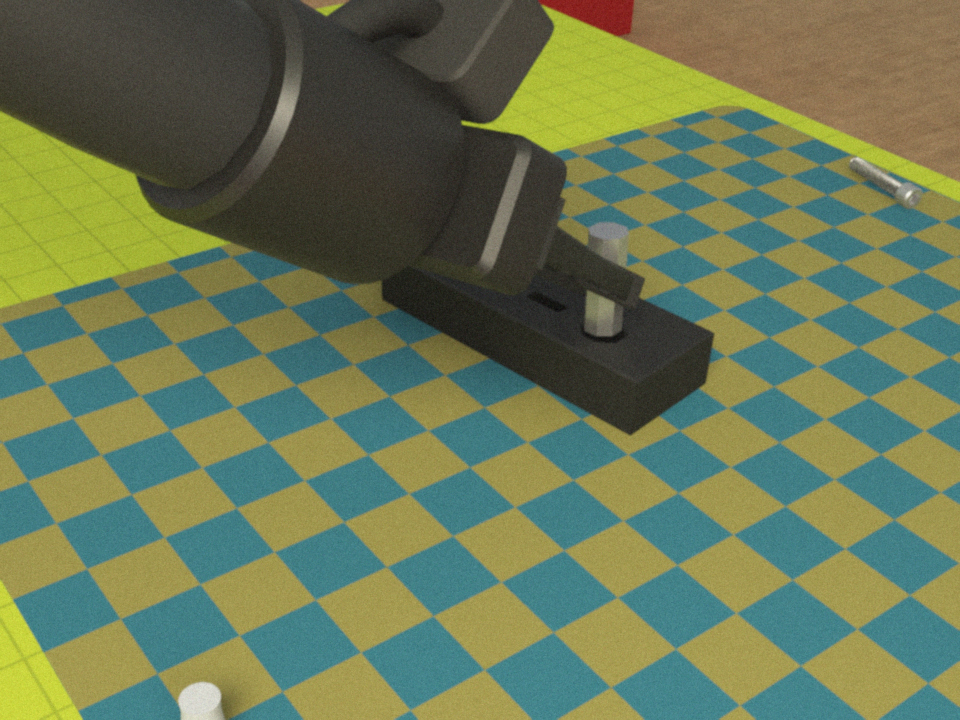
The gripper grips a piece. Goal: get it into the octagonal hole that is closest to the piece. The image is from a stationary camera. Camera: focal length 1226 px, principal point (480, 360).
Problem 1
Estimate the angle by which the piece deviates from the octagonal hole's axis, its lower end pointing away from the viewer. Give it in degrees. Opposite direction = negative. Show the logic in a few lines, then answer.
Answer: If it were straight, the piece would be seen about 58° from end-on
It's seen about 60° from end-on
Its top leans 60 - 58 = 2° away from the viewer, so its lower end points toward the viewer
=> -2

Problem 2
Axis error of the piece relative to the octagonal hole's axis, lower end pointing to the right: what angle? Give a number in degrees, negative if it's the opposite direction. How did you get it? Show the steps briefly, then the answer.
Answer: Lower end at (602, 326)
30 mm back along its center line: (606, 260)
If it were straight, that would be at (609, 261)
The difference has a component of 3.1 px to the left
At about 2.58 px/mm, that's 3.1 / 2.58 = 1.2 mm
Its top leans asin(1.2 / 30) = 2° that way, so its lower end points to the right
=> 2
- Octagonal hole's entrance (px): (603, 330)
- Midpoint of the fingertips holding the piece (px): (613, 287)
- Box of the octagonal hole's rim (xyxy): [582, 318, 625, 341]
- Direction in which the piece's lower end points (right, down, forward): [-0.01, 0.85, 0.52]
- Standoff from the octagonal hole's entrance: 1.6 mm
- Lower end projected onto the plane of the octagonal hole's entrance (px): (601, 330)
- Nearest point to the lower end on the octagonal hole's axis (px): (604, 326)
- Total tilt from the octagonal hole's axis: 3°
